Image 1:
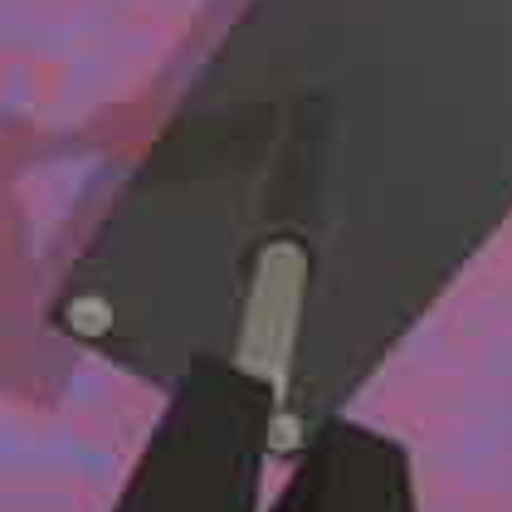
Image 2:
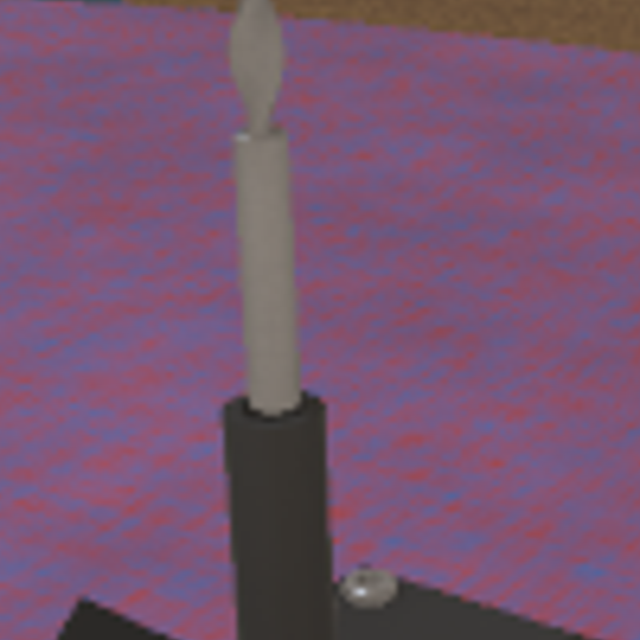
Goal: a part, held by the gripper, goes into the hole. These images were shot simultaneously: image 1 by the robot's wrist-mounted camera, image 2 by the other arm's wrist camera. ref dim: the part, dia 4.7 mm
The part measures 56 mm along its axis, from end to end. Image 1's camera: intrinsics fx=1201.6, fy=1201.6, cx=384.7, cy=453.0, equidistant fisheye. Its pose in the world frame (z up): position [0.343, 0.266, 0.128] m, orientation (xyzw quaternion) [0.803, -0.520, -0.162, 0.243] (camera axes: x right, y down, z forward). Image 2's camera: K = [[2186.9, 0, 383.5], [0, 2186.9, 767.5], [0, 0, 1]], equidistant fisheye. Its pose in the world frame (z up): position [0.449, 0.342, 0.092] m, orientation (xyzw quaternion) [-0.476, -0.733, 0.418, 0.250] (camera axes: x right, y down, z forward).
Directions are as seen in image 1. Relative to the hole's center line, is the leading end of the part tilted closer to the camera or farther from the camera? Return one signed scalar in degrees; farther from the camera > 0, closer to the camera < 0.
0
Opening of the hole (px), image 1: [285, 260]
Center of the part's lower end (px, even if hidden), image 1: [283, 260]
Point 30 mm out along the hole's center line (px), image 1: [254, 422]
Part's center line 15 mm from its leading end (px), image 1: [268, 331]
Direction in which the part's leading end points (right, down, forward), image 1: [0.01, -0.56, 0.83]
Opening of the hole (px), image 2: [273, 407]
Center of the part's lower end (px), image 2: [275, 406]
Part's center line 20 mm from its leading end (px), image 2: [263, 188]
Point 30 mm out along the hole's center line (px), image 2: [254, 75]
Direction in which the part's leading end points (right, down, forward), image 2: [0.03, 0.85, 0.53]
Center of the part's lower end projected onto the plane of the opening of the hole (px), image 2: [275, 408]
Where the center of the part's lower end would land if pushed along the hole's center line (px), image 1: [283, 259]
